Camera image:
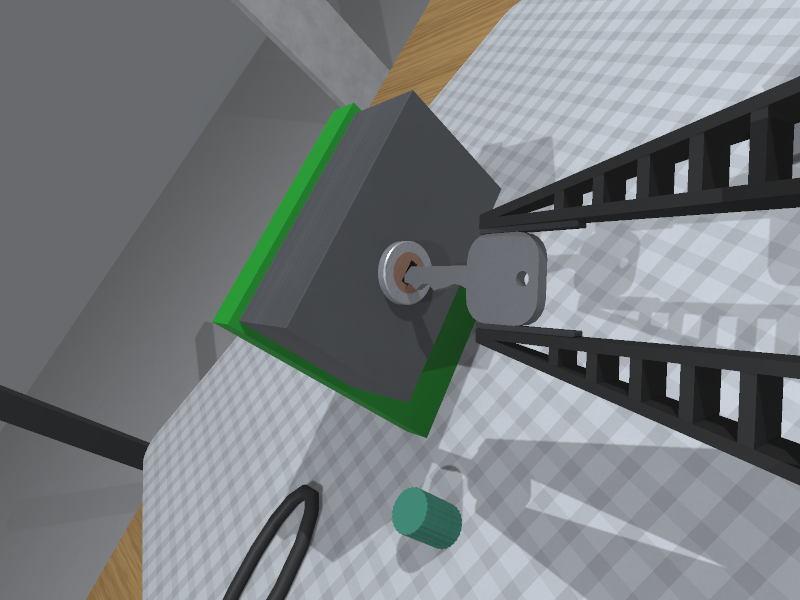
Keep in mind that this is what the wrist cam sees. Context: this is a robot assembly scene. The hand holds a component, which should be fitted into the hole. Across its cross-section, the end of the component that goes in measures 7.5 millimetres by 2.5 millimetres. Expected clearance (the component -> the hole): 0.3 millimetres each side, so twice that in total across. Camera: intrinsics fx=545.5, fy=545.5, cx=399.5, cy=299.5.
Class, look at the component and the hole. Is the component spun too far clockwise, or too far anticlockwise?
anticlockwise
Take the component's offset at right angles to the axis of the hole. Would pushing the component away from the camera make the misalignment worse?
No
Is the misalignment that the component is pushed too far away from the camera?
No
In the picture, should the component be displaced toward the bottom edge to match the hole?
No
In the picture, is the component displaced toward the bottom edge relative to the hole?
Yes
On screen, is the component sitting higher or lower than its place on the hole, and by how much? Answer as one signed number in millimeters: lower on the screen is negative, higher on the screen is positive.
-1.9 mm
